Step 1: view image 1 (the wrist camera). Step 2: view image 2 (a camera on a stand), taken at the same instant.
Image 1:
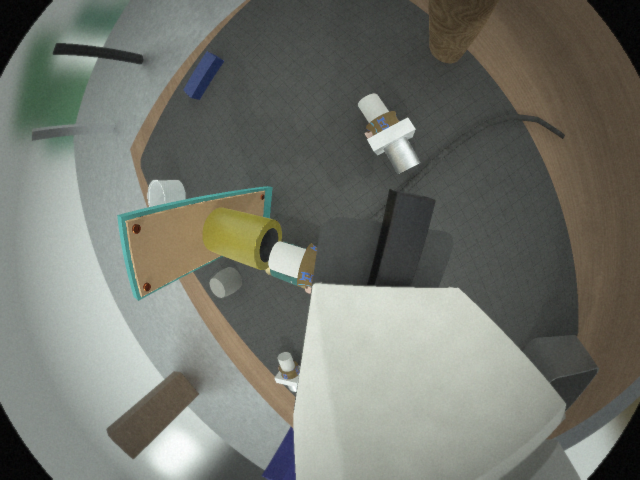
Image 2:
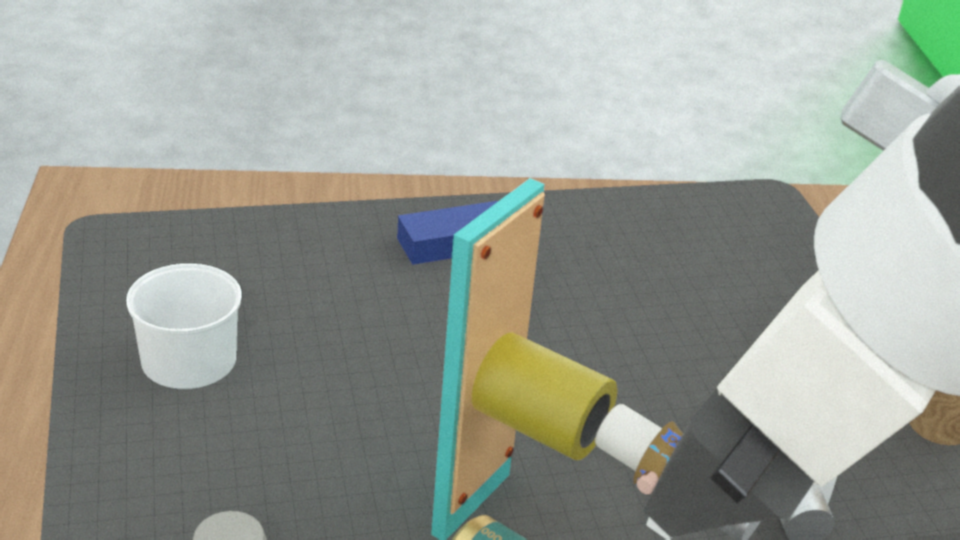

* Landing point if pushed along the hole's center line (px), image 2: (592, 416)
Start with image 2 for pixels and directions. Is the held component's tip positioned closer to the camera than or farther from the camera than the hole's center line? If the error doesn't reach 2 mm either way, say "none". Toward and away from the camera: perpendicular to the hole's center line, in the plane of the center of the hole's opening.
Closer
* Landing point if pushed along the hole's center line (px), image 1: (265, 252)
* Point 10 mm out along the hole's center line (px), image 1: (282, 249)
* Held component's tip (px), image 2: (609, 424)
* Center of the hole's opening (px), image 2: (595, 420)
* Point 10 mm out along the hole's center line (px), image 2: (617, 431)
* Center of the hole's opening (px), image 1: (269, 245)
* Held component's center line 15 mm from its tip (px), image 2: (641, 444)
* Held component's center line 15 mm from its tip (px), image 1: (296, 262)
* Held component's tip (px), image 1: (275, 255)
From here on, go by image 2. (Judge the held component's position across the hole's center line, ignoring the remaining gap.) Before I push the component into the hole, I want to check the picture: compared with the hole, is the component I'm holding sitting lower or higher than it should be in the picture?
higher
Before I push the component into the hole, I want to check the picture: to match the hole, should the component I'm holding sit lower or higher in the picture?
lower
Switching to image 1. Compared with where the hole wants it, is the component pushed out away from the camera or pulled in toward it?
Pulled in
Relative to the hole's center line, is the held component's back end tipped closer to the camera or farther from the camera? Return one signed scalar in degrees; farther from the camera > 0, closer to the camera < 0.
6
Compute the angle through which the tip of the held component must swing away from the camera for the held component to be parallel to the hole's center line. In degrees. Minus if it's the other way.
6
